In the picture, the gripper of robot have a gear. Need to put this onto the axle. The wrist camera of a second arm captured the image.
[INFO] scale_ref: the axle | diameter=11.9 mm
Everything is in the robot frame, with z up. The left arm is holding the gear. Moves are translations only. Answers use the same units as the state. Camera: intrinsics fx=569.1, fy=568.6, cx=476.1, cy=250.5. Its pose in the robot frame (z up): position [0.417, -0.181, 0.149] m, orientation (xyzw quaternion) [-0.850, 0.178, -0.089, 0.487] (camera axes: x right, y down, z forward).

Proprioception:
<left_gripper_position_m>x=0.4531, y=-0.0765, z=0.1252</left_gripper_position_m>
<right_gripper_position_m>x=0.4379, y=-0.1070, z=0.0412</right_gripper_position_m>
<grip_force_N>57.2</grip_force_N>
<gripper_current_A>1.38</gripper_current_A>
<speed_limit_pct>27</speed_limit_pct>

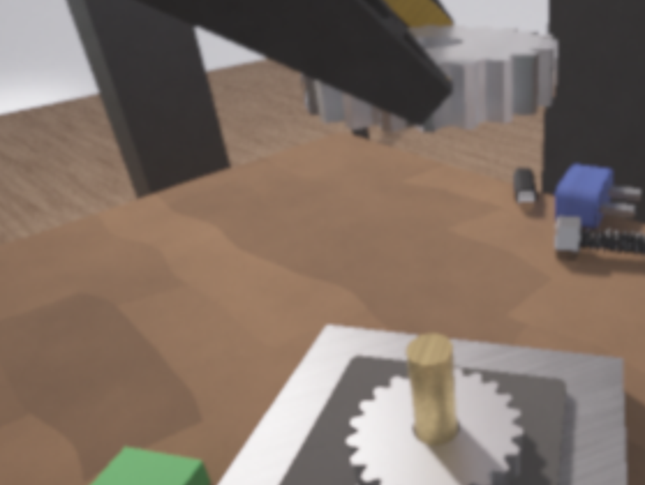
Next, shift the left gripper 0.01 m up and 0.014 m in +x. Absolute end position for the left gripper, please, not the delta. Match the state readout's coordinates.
x=0.4671, y=-0.0765, z=0.1352
